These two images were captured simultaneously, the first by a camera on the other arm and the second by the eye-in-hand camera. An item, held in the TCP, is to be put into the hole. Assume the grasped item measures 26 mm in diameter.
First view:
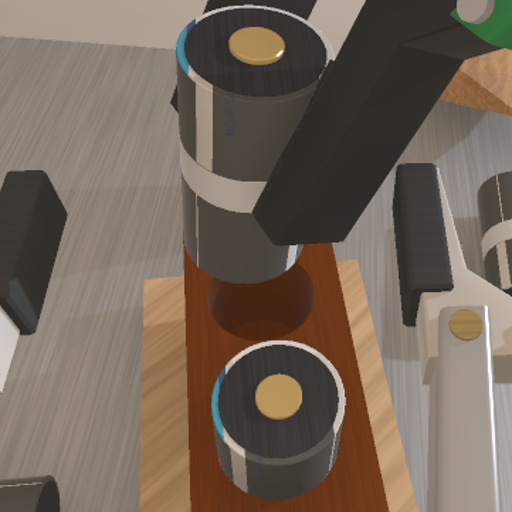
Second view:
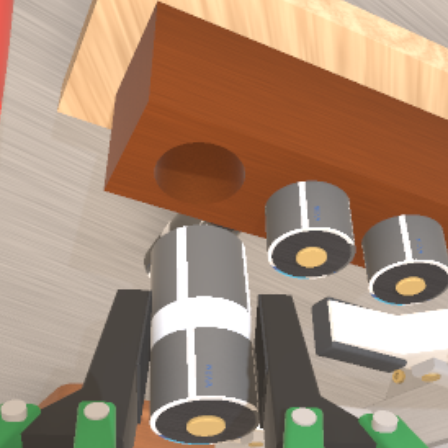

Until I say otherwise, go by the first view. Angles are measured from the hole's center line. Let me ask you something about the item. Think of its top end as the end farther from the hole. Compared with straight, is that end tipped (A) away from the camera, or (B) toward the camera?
B
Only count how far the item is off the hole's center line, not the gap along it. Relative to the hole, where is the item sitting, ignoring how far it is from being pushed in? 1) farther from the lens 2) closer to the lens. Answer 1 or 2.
2
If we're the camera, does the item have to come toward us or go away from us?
away from us
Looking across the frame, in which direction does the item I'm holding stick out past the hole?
To the left.
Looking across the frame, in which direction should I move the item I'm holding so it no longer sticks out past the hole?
To the right.
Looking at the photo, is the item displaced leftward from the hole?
Yes
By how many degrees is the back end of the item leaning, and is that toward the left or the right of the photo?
4°, toward the right.
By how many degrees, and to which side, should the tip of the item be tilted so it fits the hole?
4° to the right
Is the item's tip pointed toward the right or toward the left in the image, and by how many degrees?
Toward the left, 4°
